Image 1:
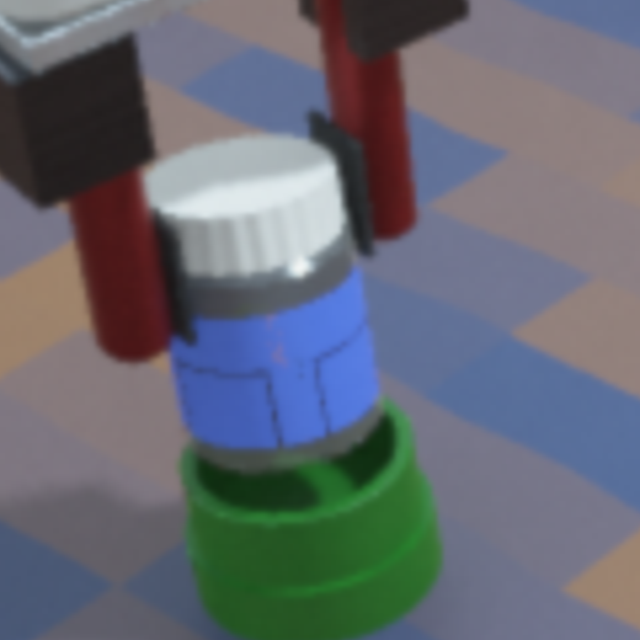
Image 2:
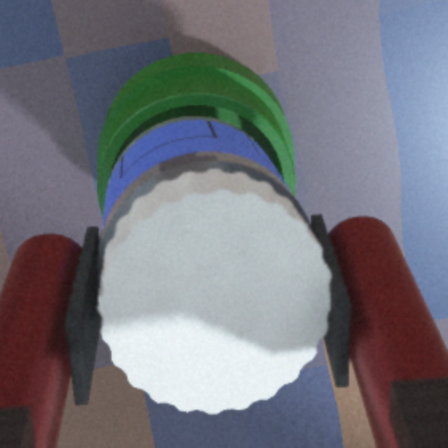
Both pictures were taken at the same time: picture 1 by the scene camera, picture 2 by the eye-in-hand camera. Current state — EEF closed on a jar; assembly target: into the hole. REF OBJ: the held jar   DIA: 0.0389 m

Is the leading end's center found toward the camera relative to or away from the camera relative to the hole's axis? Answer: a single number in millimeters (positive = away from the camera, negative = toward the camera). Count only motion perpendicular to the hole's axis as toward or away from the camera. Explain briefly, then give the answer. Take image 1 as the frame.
Image 1: leading end at (285, 428), hole at (296, 449)
Image 2: leading end at (192, 197), hole at (197, 188)
Let g be the gap along the axis, d the offset away from image 1's camera, and s the offset to the right in image 1
s ≈ -1.1 mm
In image 1 it looks 4.5 mm out along the axis: 0.81 g + 0.59 d = 4.5
In image 2 it looks 2.2 mm out along the axis: 0.4 g - 0.82 d + 0.4 s = 2.2
Solving: g = 5.8 mm, d = -0.4 mm
So: -0.4

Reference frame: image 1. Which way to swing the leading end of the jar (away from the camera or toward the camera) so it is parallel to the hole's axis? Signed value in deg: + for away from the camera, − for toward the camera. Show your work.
If it were straight, the jar would be seen about 54° from end-on
It's seen about 62° from end-on
Its tail end leans 62 - 54 = 8° away from the camera, so its leading end points toward the camera
So: 8
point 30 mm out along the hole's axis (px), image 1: (270, 326)
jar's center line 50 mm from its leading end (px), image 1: (241, 198)
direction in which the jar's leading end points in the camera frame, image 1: [0.07, 0.84, 0.53]
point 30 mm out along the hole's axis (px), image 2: (198, 250)
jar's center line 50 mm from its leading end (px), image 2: (214, 291)
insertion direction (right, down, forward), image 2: [-0.07, -0.25, 0.97]
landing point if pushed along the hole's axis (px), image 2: (192, 187)
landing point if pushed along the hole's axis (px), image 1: (290, 451)
